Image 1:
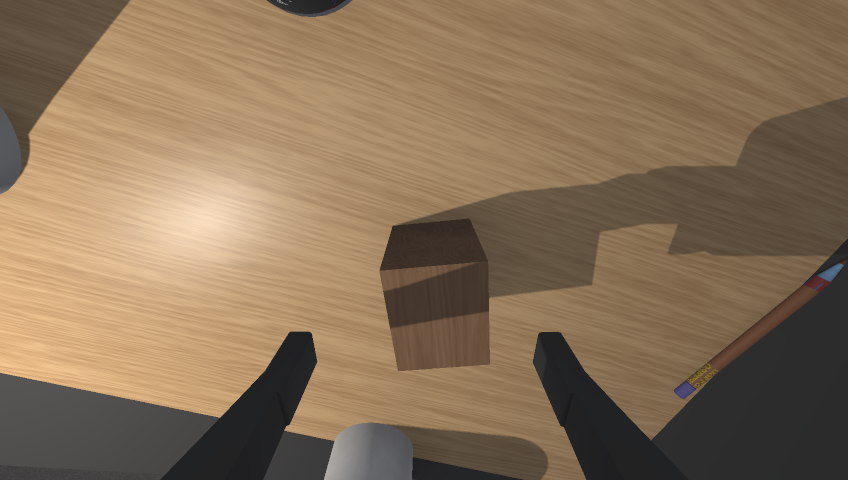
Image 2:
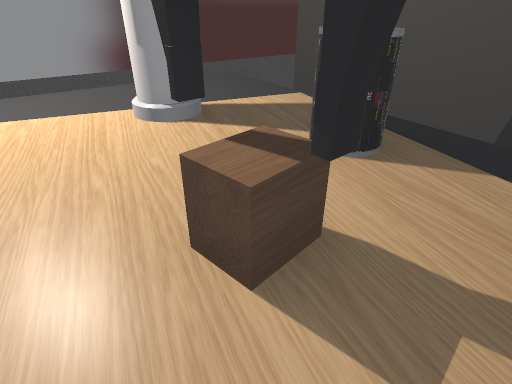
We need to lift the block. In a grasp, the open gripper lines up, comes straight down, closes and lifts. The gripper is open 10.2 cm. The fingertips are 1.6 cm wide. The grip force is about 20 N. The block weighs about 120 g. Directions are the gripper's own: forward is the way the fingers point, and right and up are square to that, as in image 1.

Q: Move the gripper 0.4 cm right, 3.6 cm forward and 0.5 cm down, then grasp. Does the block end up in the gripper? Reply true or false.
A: true
